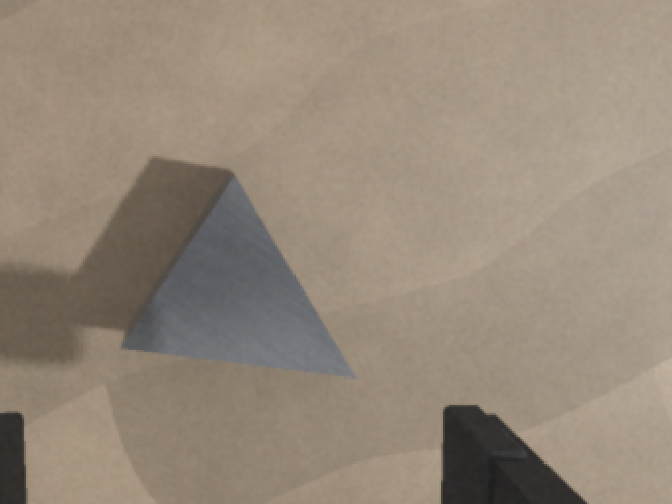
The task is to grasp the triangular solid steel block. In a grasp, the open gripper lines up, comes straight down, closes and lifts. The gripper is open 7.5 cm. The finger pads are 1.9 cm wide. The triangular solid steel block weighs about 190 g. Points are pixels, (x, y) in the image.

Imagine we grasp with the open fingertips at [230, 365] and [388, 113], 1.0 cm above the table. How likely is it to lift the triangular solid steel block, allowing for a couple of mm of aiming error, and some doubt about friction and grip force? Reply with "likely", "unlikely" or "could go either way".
unlikely
